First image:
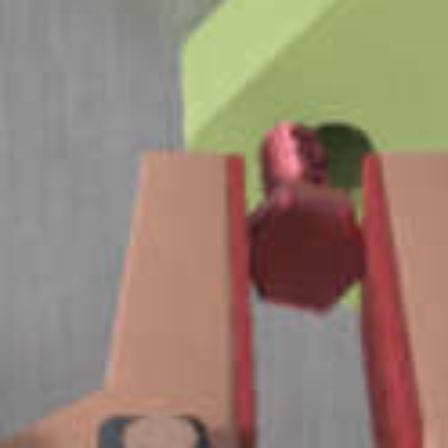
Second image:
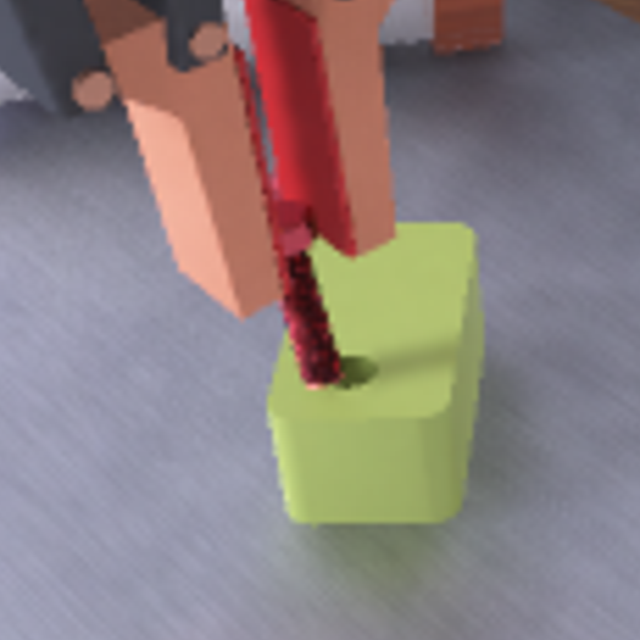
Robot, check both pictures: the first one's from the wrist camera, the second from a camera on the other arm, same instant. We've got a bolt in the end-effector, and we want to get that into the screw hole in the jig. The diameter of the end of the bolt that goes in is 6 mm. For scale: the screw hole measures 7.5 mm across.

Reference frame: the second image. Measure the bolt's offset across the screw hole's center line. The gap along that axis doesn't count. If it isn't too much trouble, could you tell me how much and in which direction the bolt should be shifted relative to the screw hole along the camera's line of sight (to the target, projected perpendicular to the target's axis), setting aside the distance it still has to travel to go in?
1 mm away from the camera
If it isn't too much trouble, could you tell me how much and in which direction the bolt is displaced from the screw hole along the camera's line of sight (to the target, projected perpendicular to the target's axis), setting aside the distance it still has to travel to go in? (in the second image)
1 mm toward the camera
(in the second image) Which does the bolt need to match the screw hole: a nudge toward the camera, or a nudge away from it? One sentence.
It needs a nudge away from the camera.
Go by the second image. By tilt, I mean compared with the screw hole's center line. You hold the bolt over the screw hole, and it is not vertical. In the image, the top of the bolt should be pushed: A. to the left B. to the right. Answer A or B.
B
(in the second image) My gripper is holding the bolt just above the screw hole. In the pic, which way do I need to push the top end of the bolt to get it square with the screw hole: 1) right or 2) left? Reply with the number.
1
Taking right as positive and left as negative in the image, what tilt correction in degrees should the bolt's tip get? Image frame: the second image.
-6°
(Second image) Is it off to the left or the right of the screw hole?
left
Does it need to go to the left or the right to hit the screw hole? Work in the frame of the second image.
right
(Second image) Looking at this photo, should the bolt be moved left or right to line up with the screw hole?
It should be moved right.
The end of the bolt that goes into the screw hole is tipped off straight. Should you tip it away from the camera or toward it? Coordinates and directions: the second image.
away
